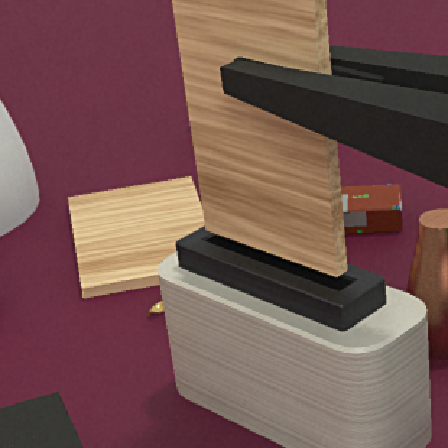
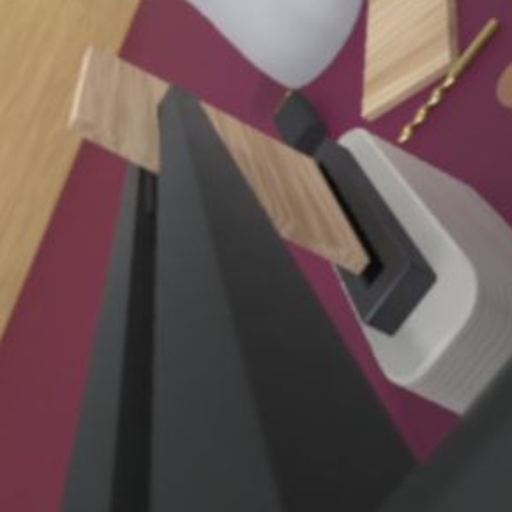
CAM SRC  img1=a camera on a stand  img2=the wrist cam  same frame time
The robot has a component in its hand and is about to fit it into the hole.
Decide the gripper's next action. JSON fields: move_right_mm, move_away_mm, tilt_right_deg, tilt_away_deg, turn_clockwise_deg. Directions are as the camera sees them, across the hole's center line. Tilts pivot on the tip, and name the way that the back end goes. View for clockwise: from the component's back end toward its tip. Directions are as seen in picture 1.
{"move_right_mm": 0.3, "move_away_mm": -0.5, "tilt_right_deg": 0, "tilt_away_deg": 0, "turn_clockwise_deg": 0}
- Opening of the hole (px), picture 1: x=276, y=258
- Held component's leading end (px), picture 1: x=273, y=250
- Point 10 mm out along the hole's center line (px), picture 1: x=272, y=224
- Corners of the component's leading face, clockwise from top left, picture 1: x=205, y=230, x=216, y=224, x=347, y=270, x=336, y=277
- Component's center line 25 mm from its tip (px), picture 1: x=263, y=163
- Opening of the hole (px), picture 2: x=341, y=215
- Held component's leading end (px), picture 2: x=333, y=209
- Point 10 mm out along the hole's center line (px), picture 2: x=308, y=198
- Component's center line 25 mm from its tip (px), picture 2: x=250, y=167
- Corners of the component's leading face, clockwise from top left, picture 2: x=313, y=159, x=369, y=260, x=358, y=275, x=305, y=171
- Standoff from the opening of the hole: 2.4 mm
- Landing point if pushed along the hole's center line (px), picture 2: x=340, y=213
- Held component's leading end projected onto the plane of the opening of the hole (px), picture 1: x=274, y=257
